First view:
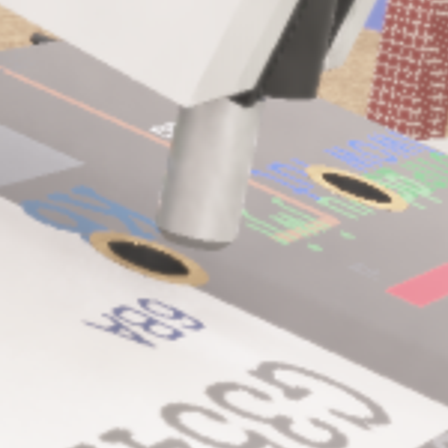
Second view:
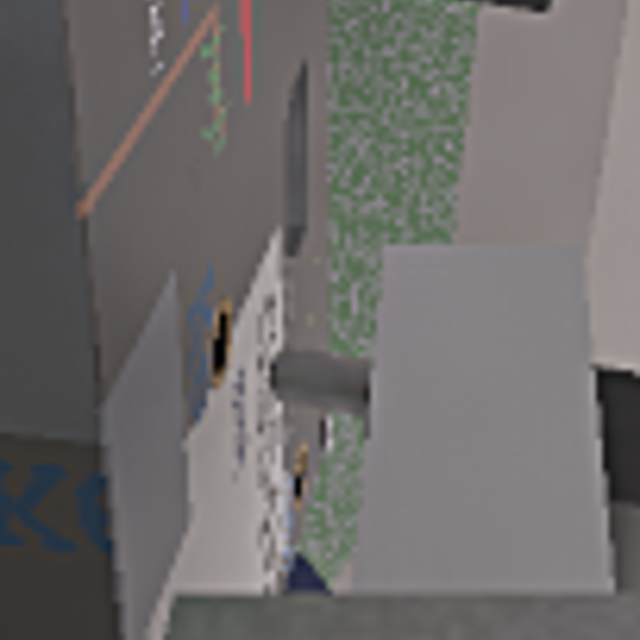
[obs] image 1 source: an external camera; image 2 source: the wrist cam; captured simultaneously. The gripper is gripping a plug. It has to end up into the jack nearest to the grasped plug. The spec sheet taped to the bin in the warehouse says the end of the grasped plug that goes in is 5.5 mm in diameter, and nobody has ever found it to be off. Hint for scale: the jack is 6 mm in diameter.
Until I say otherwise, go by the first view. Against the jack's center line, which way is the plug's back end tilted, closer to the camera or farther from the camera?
Farther
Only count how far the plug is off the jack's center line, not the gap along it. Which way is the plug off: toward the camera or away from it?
Toward the camera, 6.9 mm.
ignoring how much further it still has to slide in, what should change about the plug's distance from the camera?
make it farther
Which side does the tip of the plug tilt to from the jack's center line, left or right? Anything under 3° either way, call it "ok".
Right
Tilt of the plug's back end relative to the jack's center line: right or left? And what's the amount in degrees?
9° left
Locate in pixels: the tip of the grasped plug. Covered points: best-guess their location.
[193, 243]
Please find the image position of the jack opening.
[148, 258]
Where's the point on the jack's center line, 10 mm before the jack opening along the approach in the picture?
[198, 124]
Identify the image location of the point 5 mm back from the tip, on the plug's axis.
[208, 169]
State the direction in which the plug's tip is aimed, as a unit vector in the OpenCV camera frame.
[-0.17, 0.95, 0.26]
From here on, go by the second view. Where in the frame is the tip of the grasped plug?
[275, 371]
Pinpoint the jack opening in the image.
[221, 343]
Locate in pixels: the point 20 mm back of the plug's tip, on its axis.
[478, 409]
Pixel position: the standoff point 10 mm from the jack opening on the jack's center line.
[330, 354]
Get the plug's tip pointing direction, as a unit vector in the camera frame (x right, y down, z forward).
[-0.96, -0.16, 0.22]
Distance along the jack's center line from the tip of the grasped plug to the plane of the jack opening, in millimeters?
4.0 mm
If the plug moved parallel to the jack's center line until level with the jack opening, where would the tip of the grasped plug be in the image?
[234, 367]
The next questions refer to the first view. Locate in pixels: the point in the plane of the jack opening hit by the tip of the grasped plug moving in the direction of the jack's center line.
[172, 297]
